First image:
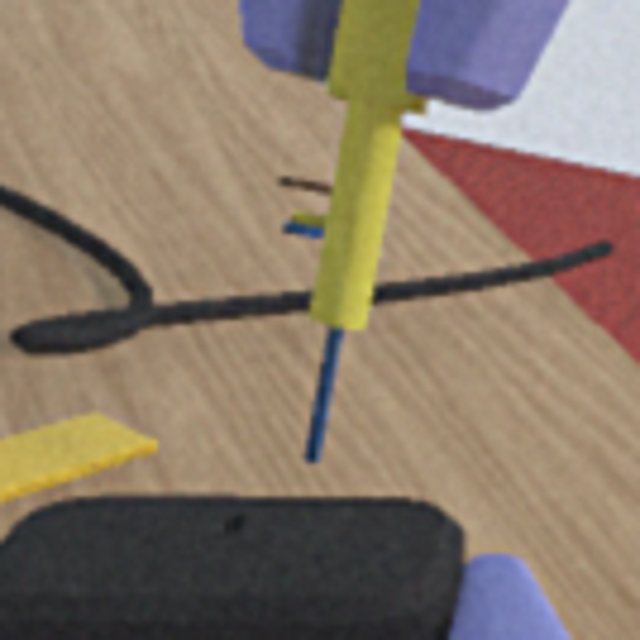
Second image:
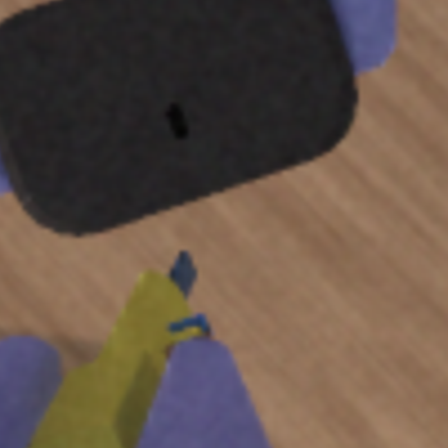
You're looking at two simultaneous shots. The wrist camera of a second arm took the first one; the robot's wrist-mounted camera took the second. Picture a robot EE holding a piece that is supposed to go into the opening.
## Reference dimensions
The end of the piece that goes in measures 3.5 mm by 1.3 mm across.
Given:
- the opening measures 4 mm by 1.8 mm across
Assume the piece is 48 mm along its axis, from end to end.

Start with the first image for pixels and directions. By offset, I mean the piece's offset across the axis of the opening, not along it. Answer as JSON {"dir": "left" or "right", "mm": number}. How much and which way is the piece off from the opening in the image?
{"dir": "right", "mm": 7.0}

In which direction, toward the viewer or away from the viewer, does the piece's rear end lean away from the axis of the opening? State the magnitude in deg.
away, 11°

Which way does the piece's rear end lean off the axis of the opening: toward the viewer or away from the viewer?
away

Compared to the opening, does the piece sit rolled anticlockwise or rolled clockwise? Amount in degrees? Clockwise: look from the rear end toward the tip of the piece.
Unclear from this view: somewhere between 16° clockwise and 16° anticlockwise. A closer look or another angle would help.

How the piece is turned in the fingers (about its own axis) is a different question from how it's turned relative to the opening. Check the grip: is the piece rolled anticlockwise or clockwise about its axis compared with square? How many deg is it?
Unclear from this view: probably between 13° anticlockwise and 45° anticlockwise. A closer look or another angle would help.

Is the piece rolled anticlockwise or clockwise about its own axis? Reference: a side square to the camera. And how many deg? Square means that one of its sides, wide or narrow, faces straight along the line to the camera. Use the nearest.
Unclear from this view: probably between 23° clockwise and 33° anticlockwise. I'd look again from closer, or from another side.

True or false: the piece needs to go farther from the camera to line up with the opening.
False

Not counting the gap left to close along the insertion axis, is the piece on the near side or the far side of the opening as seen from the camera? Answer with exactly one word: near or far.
far
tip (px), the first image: [311, 461]
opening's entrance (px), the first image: [232, 524]
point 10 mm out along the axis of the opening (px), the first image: [225, 410]
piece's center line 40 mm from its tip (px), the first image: [391, 24]
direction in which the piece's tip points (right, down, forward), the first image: [-0.18, 0.98, 0.02]
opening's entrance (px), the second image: [177, 121]
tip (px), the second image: [188, 264]
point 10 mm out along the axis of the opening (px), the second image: [168, 126]
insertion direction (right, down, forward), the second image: [-0.10, -0.06, 0.99]
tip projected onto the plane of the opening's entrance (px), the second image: [188, 263]
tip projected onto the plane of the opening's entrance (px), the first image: [312, 466]
